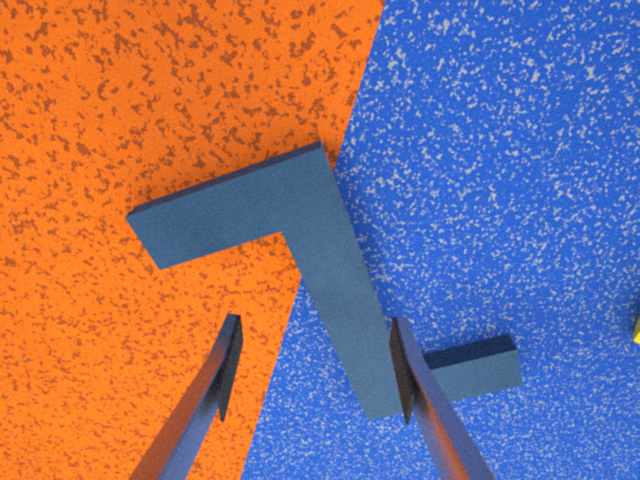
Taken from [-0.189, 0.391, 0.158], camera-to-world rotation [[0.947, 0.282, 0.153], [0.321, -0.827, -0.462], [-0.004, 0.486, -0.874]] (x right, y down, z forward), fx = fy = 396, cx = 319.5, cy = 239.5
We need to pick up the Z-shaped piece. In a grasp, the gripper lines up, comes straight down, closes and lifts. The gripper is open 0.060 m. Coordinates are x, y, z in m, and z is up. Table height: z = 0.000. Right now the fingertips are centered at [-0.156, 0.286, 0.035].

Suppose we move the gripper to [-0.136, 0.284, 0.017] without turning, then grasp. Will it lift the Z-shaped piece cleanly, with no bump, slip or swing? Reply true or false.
false

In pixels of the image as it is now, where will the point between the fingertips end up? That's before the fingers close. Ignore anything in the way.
[357, 317]

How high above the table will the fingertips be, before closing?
0.017 m
